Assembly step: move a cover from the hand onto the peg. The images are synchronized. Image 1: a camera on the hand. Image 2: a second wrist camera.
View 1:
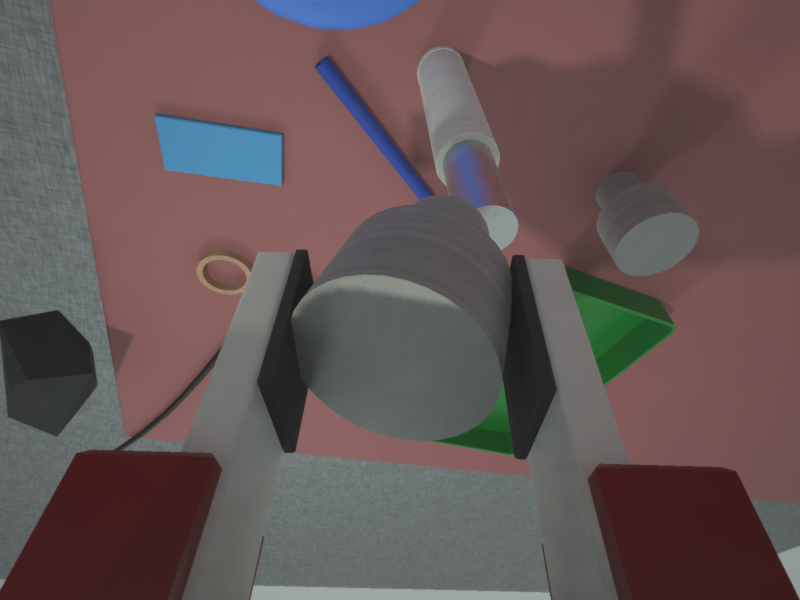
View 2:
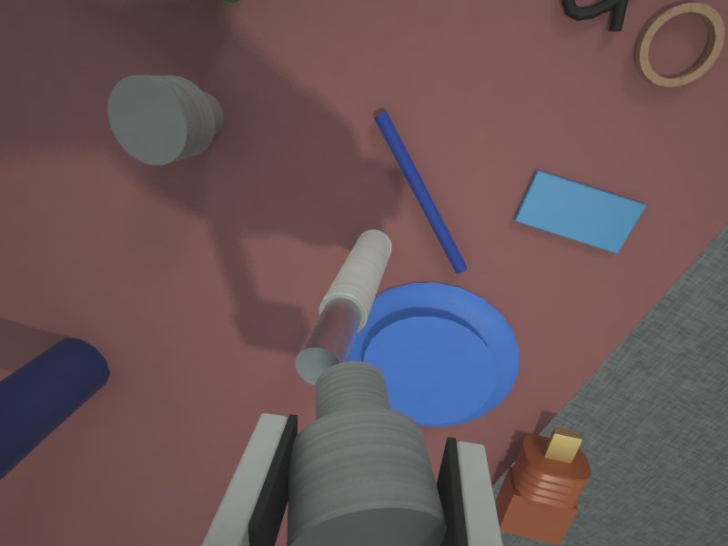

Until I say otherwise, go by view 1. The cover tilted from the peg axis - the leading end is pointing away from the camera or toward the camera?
away
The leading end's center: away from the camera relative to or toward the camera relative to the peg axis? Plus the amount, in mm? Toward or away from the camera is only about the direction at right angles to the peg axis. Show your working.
View 1: leading end at (444, 236), peg at (487, 231)
View 2: leading end at (350, 385), peg at (318, 367)
Let g be the gap along the axis, d the offset away from view 1's camera, and s the offset to the right in view 1
s ≈ -11.6 mm
In view 1 it looks -2.0 mm out along the axis: 0.63 g + 0.77 d + 0.05 s = -2.0
In view 2 it looks 1.0 mm out along the axis: 0.65 g - 0.62 d + 0.43 s = 1.0
Solving: g = 4.2 mm, d = -5.3 mm
Answer: toward, 5.3 mm
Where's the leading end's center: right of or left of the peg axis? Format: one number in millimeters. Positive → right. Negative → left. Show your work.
Leading end at (444, 236), peg at (487, 231)
Gap along the axis ≈ 4.1 mm
Pushed straight on, it lands at (442, 227)
Its miss has a component of 42.9 px left
Scale that way ≈ 3.7 px/mm
Offset = 42.9 / 3.7 = 11.6 mm
Answer: -11.6
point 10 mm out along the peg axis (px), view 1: (494, 254)
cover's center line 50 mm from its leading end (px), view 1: (390, 365)
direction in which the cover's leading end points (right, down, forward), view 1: [0.26, -0.57, 0.78]
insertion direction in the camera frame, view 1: [-0.05, -0.71, 0.70]
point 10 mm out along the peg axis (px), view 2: (309, 385)
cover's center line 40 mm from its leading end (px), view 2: (364, 504)
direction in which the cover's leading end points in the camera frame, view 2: [-0.13, -0.57, 0.81]
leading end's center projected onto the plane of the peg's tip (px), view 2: (352, 377)
